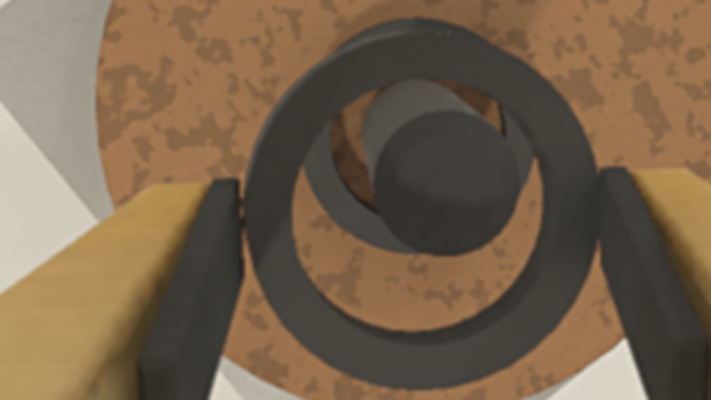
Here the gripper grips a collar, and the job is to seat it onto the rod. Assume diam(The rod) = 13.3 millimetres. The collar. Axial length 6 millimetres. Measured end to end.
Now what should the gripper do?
Tilt the collar's tail end 5° left, pivoting on its leading end. Shift the collar 3 mm right. Then slide it straight on.
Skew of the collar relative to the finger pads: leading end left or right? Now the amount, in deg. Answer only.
Left, 8°
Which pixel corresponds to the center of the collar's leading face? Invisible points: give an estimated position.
(417, 203)
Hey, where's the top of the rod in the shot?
(448, 186)
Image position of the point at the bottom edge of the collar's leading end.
(417, 373)
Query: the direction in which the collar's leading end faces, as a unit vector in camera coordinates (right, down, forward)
[-0.19, -0.06, 0.98]
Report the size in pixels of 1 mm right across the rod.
11.3
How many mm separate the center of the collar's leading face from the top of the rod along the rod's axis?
Hard to tell from nearly end-on: about 0 to 14 mm. A side view would help.
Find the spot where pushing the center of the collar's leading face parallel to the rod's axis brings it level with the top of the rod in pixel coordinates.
(410, 187)
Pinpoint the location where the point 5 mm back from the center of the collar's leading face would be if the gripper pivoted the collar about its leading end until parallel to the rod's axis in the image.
(420, 212)
